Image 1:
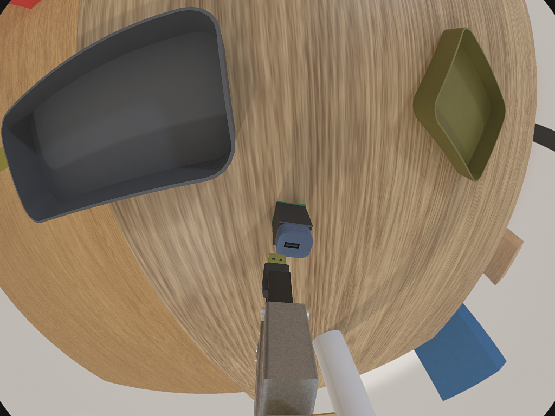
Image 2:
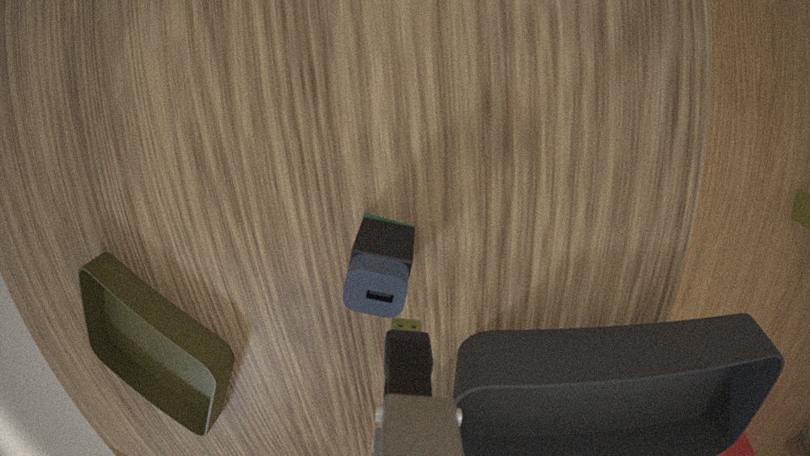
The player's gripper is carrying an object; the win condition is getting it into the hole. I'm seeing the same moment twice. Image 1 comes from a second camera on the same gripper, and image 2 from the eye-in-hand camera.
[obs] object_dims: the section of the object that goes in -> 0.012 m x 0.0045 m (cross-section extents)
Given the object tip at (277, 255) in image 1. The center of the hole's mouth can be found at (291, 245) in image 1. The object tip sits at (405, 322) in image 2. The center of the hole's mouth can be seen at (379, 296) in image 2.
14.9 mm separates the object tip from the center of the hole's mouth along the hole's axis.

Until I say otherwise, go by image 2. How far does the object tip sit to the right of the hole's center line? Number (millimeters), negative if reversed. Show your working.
Leading end at (405, 322), hole at (379, 296)
Gap along the axis ≈ 14.9 mm
Pushed straight in, it lands at (407, 301)
Its miss has a component of 28.1 px to the right
Scale that way ≈ 2.23 px/mm
Offset = 28.1 / 2.23 = 12.6 mm
=> 12.6
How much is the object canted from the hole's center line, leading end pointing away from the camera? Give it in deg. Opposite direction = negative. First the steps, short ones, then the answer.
If it were straight, the object would be seen about 40° from end-on
It's seen about 35° from end-on
Its back end leans 40 - 35 = 5° nearer to the camera, so its leading end points further from the camera
=> 5
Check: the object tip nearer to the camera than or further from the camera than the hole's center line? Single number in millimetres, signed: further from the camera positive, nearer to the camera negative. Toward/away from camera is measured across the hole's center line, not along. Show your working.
Image 2: leading end at (405, 322), hole at (379, 296)
Image 1: leading end at (277, 255), hole at (291, 245)
Let g be the gap along the axis, d the offset away from image 2's camera, and s the offset to the right in image 2
s ≈ 12.6 mm
In image 2 it looks 8.9 mm out along the axis: 0.6 g + 0.8 d - 0.05 s = 8.9
In image 1 it looks 5.6 mm out along the axis: 0.61 g - 0.76 d - 0.23 s = 5.6
Solving: g = 14.9 mm, d = 0.8 mm
=> 0.8
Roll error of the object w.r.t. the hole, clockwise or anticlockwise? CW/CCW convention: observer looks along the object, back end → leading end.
Anticlockwise
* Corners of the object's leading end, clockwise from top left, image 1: (269, 252), (285, 254), (284, 258), (268, 257)
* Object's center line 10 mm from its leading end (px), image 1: (276, 265)
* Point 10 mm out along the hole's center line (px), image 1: (293, 253)
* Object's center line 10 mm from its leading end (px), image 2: (406, 337)
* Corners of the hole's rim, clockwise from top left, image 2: (367, 289), (394, 295), (392, 303), (365, 298)
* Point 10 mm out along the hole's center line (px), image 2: (377, 310)
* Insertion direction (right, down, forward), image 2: [0.05, -0.43, 0.90]
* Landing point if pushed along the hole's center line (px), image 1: (276, 243)
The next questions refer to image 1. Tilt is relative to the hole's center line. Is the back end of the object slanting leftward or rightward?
It slants leftward.
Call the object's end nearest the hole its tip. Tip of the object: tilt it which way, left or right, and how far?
5° to the left
